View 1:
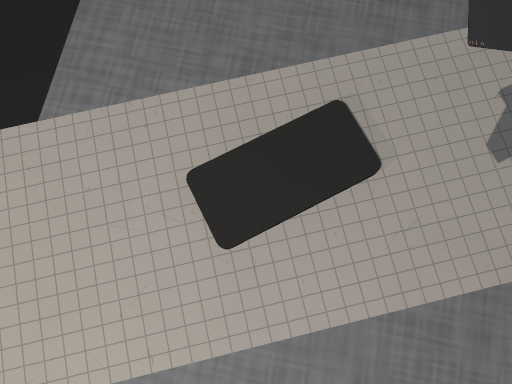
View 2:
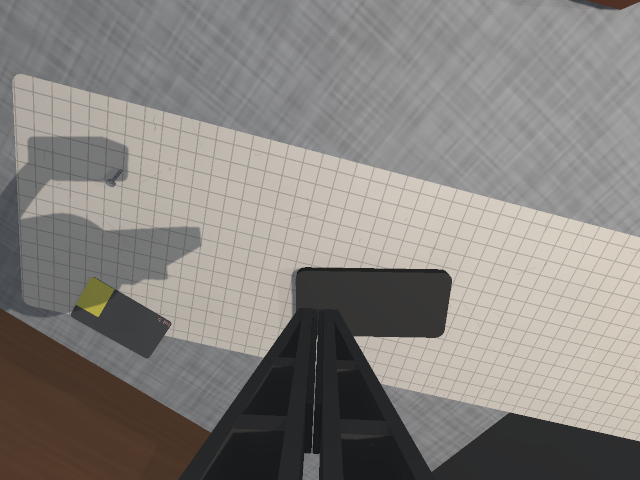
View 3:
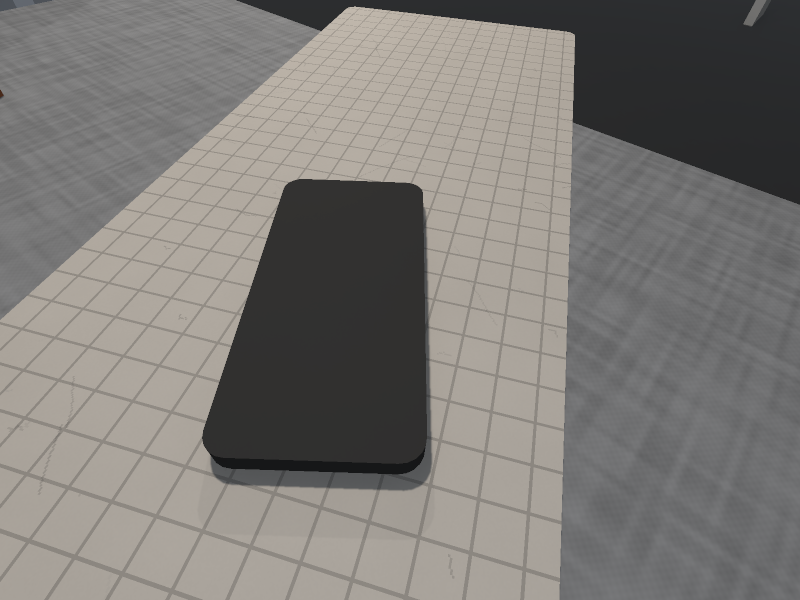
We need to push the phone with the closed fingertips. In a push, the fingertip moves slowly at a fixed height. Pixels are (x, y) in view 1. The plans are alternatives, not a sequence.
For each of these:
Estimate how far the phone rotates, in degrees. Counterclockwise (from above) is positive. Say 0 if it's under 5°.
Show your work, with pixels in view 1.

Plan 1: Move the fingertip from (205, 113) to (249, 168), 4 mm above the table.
Center of mass: (283, 172)
Looking along the push, its line passes 19 mm right of the center of mass.
Pushing on the right turns it counterclockwise.
Answer: 11

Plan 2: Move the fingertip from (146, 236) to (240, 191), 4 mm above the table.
Center of mass: (283, 172)
Looking along the push, its line passes 1 mm left of the center of mass.
That leaves almost no lever to turn it.
Answer: 0

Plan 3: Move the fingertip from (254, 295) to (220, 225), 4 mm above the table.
Center of mass: (283, 172)
Looking along the push, its line passes 63 mm left of the center of mass.
Pushing on the left turns it clockwise.
Answer: -15
